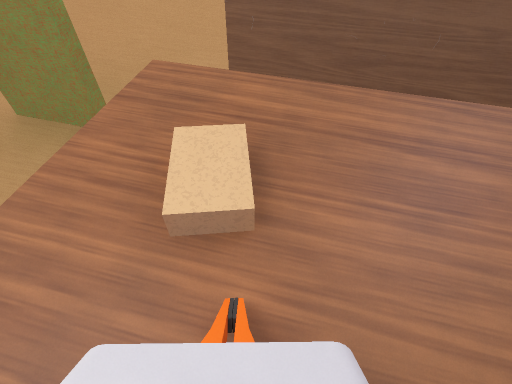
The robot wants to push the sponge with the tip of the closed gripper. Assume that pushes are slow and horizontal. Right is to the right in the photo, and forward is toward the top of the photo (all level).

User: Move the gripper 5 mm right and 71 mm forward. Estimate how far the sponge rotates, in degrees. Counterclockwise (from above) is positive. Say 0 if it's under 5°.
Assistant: 10

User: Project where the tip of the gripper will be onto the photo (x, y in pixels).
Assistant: (245, 208)

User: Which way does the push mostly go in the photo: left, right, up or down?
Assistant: up

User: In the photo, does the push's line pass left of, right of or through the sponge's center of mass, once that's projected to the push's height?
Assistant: Right of it

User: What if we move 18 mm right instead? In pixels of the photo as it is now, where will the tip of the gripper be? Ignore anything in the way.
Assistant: (266, 304)
